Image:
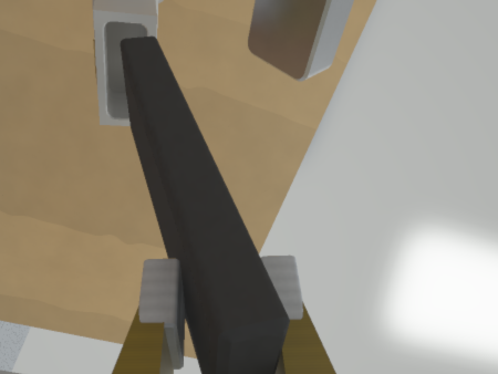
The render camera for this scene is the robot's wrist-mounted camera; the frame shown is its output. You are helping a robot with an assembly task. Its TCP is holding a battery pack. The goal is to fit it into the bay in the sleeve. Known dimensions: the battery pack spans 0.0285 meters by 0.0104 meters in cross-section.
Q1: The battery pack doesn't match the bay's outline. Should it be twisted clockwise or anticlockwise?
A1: clockwise
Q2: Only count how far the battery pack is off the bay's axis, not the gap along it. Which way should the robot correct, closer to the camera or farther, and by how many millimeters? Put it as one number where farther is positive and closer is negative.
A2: +2.5 mm
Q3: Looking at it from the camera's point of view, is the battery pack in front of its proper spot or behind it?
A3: front
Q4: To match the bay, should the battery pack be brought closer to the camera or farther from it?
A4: Farther
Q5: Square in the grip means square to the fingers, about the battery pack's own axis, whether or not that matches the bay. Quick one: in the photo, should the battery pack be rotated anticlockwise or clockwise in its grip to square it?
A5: It should be rotated anticlockwise in its grip.
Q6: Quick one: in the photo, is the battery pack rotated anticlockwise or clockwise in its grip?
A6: It's rotated clockwise in its grip.
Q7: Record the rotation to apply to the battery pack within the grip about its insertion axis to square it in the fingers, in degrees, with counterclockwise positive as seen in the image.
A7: +3°
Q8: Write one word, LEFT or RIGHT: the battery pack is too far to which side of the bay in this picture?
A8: RIGHT
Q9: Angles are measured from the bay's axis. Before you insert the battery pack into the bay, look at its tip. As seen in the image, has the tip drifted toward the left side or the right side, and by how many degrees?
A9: The left side, 8 degrees
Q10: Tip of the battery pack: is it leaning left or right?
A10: Left.
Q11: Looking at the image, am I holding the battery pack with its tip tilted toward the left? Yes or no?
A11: Yes
